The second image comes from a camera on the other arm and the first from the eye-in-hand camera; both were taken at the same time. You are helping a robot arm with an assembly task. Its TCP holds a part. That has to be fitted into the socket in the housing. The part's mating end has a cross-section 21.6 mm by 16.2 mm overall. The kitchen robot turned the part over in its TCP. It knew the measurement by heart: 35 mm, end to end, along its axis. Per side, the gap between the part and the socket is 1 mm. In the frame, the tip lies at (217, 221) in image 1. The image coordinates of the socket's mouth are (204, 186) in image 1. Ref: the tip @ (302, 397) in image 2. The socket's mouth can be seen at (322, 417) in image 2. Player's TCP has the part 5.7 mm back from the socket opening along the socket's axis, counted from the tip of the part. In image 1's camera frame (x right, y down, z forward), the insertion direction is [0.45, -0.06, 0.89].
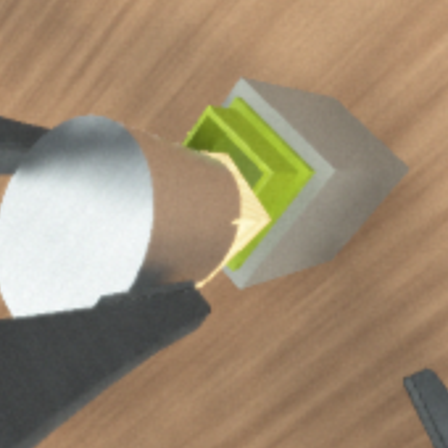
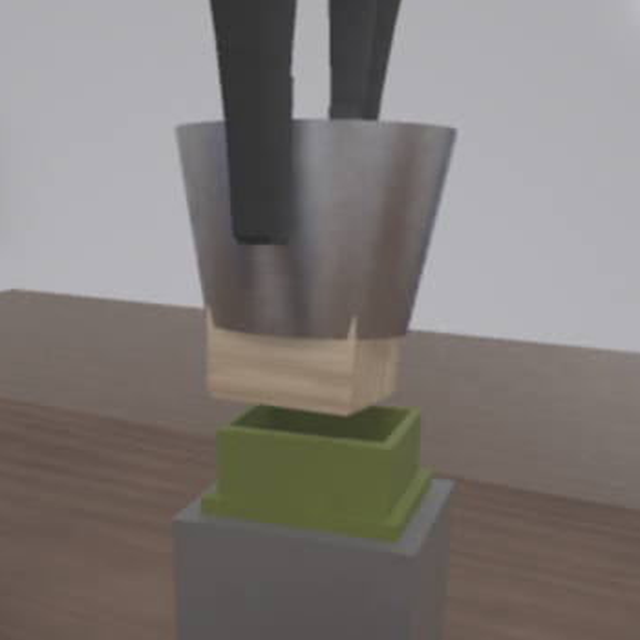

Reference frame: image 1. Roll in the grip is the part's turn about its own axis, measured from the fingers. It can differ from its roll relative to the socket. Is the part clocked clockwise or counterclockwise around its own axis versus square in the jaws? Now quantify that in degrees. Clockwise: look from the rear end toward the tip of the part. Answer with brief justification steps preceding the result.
Across its tip, its midline runs from (198, 191) to (237, 252)
Square in the fingers, that would run from (195, 194) to (240, 249)
So it's rolled about 8° clockwise
Answer: clockwise, 8°

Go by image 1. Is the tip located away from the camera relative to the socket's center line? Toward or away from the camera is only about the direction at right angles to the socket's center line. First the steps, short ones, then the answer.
Image 1: tip at (217, 221), socket at (204, 186)
Image 2: tip at (302, 397), socket at (322, 417)
Let g be the gap along the axis, d the offset away from image 1's camera, and s the offset downward in image 1
s ≈ 7.3 mm
In image 1 it looks -2.1 mm out along the axis: 0.6 g + 0.8 d - 0.04 s = -2.1
In image 2 it looks 2.8 mm out along the axis: 0.96 g + 0.24 d - 0.14 s = 2.8
Solving: g = 5.6 mm, d = -6.5 mm
Answer: no

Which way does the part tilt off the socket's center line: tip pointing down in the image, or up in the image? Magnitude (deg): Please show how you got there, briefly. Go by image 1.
Tip at (217, 221)
30 mm back along its center line: (94, 227)
If it were straight, that would be at (102, 237)
The difference has a component of 9.7 px up in the image
At about 6.45 px/mm, that's 9.7 / 6.45 = 1.5 mm
Its rear end leans asin(1.5 / 30) = 3° that way, so its tip points down in the image
Answer: down, 3°

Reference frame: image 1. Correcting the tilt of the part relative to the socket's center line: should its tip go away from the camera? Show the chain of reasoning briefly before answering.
If it were straight, the part would be seen about 36° from end-on
It's seen about 39° from end-on
Its rear end leans 39 - 36 = 3° away from the camera, so its tip points toward the camera
Answer: yes

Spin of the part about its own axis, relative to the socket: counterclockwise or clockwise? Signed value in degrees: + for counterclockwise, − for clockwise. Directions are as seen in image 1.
-8
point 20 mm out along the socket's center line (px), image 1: (136, 190)
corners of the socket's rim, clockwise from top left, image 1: (207, 114), (264, 173), (201, 256), (150, 198)
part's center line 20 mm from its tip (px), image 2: (307, 251)
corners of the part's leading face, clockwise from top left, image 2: (212, 397), (265, 381), (390, 396), (347, 415)
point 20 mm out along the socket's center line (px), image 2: (326, 285)
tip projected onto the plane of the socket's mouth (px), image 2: (302, 435)
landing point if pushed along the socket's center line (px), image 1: (233, 219)

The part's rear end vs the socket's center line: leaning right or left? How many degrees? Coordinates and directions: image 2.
right, 1°

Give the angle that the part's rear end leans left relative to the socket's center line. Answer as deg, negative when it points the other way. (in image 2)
-1
